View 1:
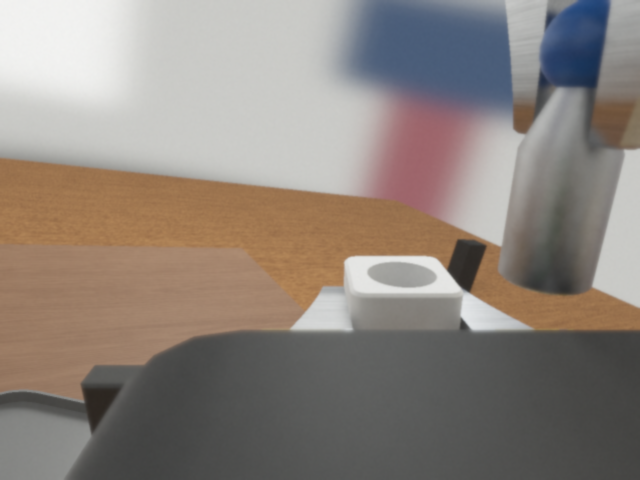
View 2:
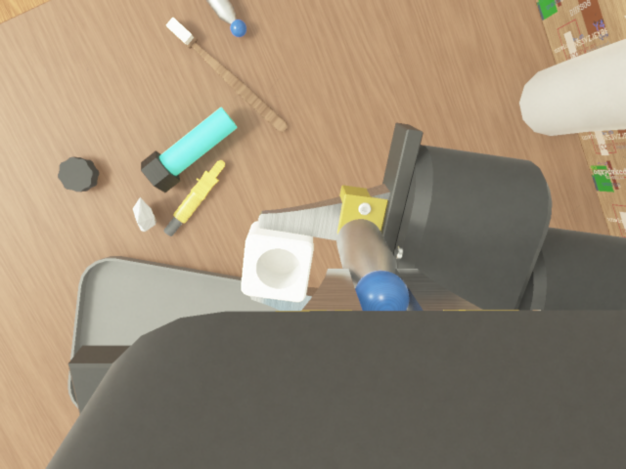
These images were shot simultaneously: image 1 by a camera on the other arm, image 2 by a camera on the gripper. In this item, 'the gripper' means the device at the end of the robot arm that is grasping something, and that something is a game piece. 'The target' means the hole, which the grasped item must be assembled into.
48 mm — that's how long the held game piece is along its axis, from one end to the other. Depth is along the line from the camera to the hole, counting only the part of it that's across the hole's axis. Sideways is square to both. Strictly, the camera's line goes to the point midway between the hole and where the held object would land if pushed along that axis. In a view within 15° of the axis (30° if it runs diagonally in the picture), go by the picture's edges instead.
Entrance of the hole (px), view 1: [401, 273]
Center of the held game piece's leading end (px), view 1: [542, 277]
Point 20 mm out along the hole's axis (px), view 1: [406, 198]
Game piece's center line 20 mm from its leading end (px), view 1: [563, 174]
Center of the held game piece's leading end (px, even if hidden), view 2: [359, 239]
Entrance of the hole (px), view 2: [278, 269]
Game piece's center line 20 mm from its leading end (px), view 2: [368, 264]
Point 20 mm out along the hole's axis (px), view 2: [274, 294]
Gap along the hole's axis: 10 mm
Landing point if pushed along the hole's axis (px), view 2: [356, 229]
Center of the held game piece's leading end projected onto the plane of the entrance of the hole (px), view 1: [534, 325]
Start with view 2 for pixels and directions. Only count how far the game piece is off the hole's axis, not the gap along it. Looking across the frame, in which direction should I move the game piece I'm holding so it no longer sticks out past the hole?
To the left.
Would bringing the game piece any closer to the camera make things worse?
Yes
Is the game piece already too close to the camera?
Yes
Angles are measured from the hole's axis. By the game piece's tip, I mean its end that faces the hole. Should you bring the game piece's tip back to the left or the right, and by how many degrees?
The right, 2°
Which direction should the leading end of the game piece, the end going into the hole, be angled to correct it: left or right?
right
